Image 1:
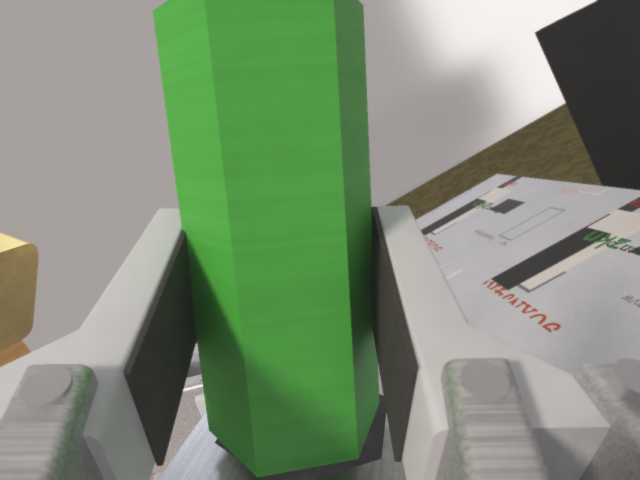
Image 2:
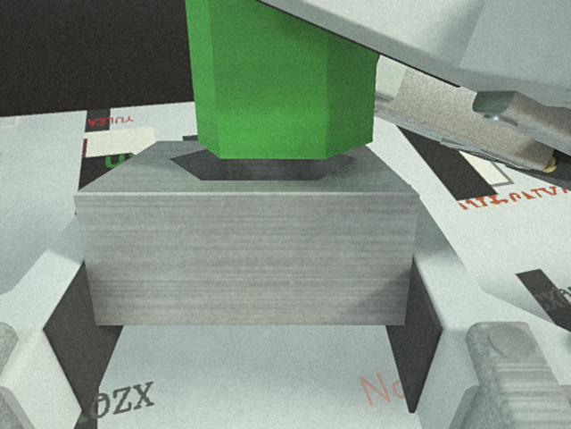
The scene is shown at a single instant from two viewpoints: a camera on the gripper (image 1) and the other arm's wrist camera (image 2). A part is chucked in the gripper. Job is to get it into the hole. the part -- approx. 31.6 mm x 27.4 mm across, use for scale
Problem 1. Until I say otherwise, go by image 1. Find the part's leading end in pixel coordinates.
x=296, y=416

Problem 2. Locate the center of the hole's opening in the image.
x=305, y=418

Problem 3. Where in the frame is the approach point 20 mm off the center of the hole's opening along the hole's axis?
x=297, y=323

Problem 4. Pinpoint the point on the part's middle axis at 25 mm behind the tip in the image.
x=285, y=286

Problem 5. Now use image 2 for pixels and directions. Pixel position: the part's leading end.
x=283, y=142

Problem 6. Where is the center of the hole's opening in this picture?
x=263, y=158

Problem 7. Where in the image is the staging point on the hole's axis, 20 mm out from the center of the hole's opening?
x=261, y=40

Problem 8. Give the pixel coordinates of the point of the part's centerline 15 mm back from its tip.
x=281, y=52

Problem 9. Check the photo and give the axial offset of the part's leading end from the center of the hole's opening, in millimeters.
3 mm

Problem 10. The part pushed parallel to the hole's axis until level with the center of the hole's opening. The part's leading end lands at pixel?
x=282, y=159

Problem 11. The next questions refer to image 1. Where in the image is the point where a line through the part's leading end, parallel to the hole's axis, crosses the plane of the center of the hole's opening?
x=298, y=431

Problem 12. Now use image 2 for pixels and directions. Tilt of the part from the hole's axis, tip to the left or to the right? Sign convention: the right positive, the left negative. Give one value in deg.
1.4

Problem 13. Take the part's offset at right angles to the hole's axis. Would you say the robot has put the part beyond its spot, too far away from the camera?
No

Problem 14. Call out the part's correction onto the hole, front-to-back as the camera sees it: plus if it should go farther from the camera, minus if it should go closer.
+1 mm

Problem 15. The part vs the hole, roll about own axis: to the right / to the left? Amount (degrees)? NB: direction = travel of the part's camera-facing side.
left, 7.5 degrees

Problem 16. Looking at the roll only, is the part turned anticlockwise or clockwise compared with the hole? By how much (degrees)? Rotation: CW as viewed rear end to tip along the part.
clockwise, 7.5 degrees

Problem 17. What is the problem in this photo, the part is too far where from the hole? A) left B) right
B

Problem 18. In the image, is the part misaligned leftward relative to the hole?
No

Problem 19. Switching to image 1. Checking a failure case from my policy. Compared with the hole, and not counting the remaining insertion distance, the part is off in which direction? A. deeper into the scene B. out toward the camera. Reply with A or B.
B

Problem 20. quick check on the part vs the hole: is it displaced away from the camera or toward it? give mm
toward the camera, 3 mm
